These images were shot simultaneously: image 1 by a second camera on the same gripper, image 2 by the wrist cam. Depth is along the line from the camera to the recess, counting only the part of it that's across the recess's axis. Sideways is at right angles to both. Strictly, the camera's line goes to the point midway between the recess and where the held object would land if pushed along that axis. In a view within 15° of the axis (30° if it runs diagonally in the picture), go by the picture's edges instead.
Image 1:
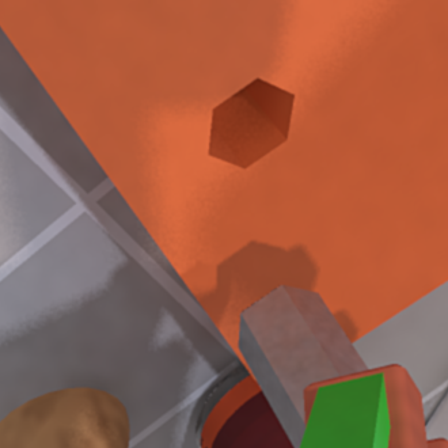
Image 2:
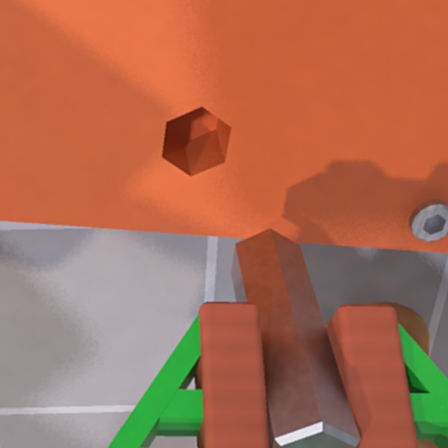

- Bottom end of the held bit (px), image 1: [275, 316]
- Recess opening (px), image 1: [251, 125]
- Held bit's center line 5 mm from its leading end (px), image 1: [297, 352]
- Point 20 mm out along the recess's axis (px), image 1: [351, 252]
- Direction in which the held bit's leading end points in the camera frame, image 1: [-0.36, -0.73, 0.58]
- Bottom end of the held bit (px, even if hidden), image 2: [264, 257]
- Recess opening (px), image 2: [196, 142]
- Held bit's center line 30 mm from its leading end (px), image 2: [307, 432]
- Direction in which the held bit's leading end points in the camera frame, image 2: [-0.01, -0.63, 0.77]
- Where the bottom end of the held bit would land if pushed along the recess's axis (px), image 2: [247, 201]
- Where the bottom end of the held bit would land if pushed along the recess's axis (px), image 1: [214, 226]

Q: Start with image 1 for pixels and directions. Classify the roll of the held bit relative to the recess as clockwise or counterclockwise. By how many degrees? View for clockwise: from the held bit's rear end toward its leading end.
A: Counterclockwise, 4°

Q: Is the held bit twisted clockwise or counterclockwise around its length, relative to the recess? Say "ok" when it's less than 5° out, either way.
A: ok

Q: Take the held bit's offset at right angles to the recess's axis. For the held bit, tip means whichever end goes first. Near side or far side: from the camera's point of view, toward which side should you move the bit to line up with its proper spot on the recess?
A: Near side

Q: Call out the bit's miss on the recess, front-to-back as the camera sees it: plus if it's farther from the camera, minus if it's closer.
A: +7.8 mm

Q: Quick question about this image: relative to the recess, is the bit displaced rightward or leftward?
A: It's displaced leftward.
